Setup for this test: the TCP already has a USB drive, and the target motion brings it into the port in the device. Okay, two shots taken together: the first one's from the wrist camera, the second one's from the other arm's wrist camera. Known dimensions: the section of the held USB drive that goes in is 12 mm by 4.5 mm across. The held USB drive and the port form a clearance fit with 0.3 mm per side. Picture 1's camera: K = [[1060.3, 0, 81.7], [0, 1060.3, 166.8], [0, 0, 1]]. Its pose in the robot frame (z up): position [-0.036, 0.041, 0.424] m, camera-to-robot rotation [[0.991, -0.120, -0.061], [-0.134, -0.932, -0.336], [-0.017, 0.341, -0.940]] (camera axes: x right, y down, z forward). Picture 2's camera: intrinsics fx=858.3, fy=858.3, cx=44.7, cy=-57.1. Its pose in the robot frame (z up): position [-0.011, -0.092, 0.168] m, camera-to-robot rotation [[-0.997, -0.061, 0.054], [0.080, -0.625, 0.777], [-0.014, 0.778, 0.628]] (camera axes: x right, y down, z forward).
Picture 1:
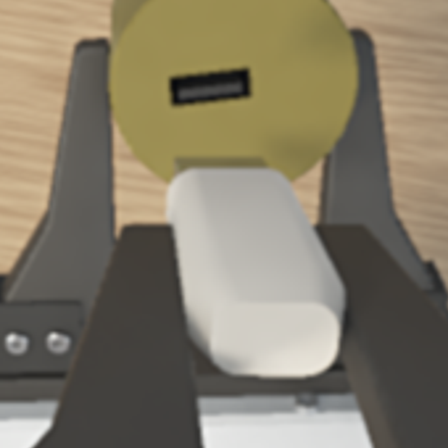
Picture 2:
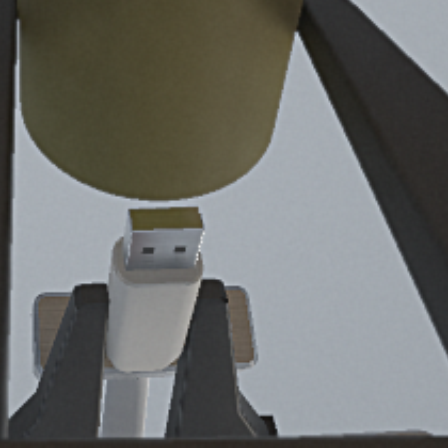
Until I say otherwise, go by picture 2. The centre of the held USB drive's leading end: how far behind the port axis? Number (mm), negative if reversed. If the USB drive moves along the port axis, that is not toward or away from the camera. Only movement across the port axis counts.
-3.5
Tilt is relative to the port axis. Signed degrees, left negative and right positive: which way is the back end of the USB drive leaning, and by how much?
-2°
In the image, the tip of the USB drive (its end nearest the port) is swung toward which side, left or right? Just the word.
right
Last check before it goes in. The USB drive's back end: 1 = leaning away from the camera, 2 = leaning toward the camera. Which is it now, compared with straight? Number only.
1
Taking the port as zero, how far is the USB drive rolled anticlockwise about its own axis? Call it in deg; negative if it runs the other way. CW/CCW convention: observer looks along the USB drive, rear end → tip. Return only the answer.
-8
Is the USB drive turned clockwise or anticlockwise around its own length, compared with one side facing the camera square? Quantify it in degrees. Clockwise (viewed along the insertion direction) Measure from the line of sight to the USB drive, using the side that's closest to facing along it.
clockwise, 19°
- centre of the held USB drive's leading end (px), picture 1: (218, 172)
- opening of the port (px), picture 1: (210, 87)
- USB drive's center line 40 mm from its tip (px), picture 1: (263, 307)
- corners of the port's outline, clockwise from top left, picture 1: (167, 76), (250, 66), (252, 97), (171, 107)
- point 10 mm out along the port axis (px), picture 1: (216, 110)
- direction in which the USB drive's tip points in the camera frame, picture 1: [0.01, -0.33, 0.94]
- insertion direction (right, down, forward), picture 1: [0.03, -0.40, 0.92]
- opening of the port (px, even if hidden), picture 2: (169, 98)
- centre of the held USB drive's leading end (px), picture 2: (165, 218)
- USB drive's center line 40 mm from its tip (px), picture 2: (142, 336)
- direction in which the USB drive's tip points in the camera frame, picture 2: [0.02, -0.77, -0.64]
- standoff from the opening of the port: 23.5 mm
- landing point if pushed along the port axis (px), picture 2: (178, 117)
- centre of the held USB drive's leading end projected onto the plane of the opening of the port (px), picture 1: (204, 110)
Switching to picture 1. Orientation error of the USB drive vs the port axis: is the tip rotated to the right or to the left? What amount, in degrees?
left, 2°
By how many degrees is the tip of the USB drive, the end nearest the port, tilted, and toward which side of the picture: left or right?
2° to the left
